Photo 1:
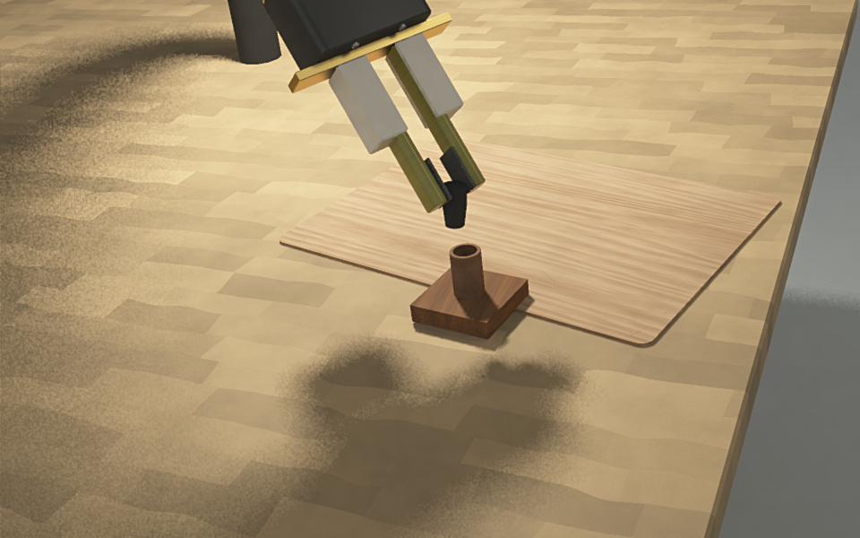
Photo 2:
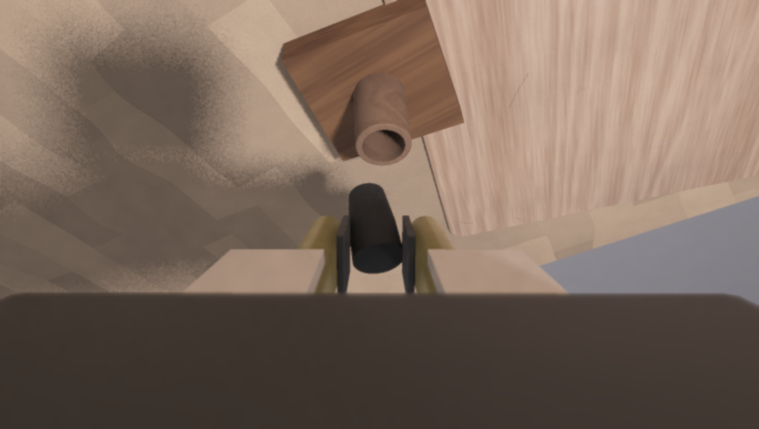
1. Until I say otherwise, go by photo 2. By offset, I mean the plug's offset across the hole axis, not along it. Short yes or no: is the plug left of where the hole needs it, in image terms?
Yes

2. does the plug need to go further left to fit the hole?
no

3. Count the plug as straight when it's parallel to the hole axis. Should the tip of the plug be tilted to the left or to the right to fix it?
The tip should be tilted to the right.

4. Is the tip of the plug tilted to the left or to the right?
The tip is tilted to the left.

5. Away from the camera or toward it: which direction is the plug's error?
Away from the camera.
